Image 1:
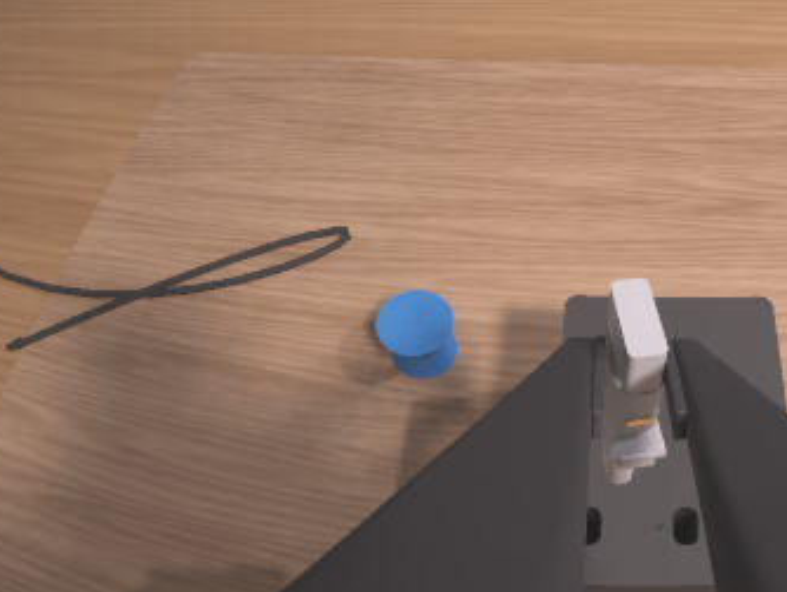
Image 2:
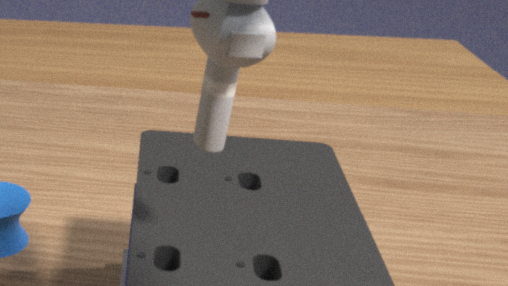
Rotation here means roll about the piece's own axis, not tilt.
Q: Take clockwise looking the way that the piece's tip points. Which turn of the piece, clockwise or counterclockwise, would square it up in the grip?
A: Clockwise
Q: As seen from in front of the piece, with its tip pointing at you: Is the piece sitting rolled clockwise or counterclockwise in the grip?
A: Clockwise
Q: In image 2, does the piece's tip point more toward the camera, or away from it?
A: Away
